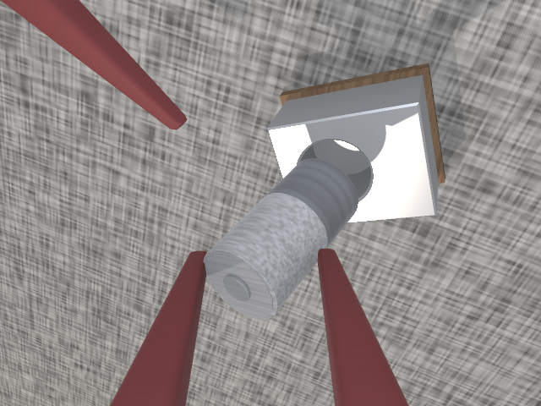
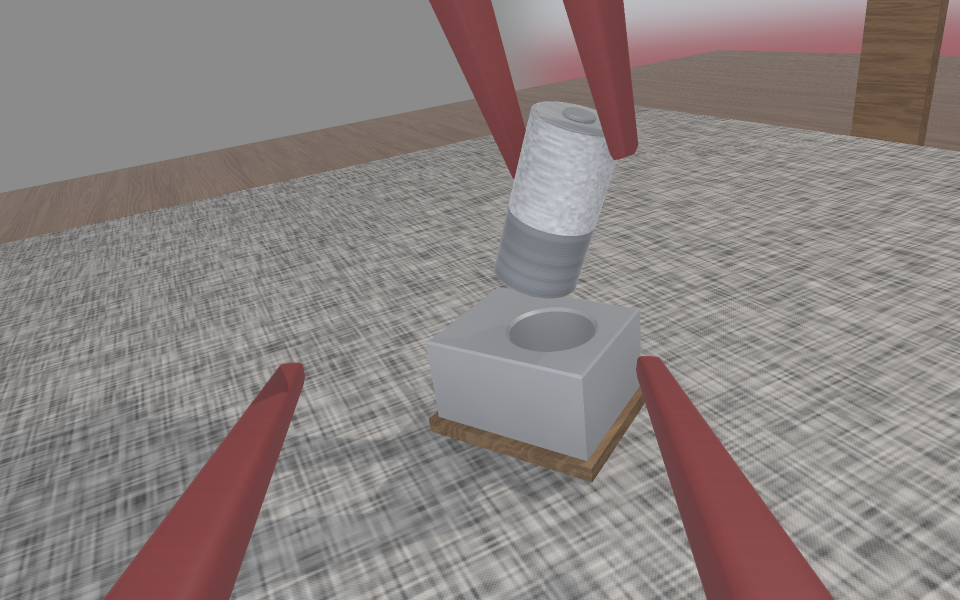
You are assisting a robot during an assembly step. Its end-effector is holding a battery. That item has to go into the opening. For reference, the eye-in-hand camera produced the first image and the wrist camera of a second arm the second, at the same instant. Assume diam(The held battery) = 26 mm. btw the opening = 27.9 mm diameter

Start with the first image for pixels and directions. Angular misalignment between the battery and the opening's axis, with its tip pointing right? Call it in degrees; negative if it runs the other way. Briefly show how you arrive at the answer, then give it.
Tip at x=324, y=190
50 mm back along its center line: x=238, y=286
If it were straight, that would be at x=287, y=284
The difference has a component of 46.6 px left
At about 3.65 px/mm, that's 46.6 / 3.65 = 12.8 mm
Its back end leans asin(12.8 / 50) = 15° that way, so its tip points right
Answer: 15

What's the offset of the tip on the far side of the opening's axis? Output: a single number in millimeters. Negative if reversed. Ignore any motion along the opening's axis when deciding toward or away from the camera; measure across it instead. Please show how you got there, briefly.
The first image: tip at x=324, y=190, opening at x=333, y=174
The second image: tip at x=535, y=275, opening at x=551, y=328
Let g be the gap along the axis, d the offset away from the first image's camera, and s the offset to the right in the first image
s ≈ -1.1 mm
In the first image it looks 6.2 mm out along the axis: 0.5 g + 0.87 d = 6.2
In the second image it looks 16.6 mm out along the axis: 0.88 g + 0.23 d + 0.42 s = 16.6
Solving: g = 20.6 mm, d = -4.7 mm
Answer: -4.7

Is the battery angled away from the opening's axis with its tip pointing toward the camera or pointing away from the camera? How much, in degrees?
13 deg toward
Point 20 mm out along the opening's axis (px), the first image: x=323, y=201
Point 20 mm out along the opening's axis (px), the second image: x=546, y=272
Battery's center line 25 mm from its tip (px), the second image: x=555, y=202
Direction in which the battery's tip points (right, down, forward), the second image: [-0.19, 0.82, 0.54]
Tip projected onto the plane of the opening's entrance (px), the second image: x=540, y=334
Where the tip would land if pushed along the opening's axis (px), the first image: x=335, y=163

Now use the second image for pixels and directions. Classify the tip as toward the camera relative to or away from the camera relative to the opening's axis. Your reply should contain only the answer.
Toward

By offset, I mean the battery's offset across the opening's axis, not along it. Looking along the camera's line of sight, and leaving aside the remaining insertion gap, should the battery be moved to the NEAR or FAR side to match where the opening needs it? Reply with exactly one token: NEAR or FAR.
FAR
